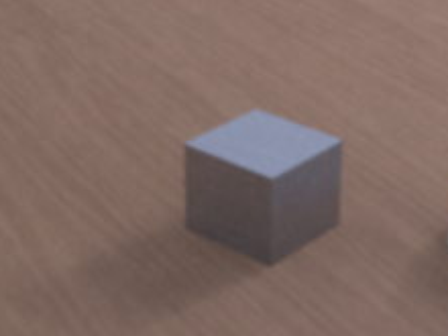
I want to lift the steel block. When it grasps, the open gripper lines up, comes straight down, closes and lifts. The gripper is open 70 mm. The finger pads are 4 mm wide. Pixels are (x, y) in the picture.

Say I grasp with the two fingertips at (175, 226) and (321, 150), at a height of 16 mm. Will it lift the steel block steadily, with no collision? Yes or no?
Yes
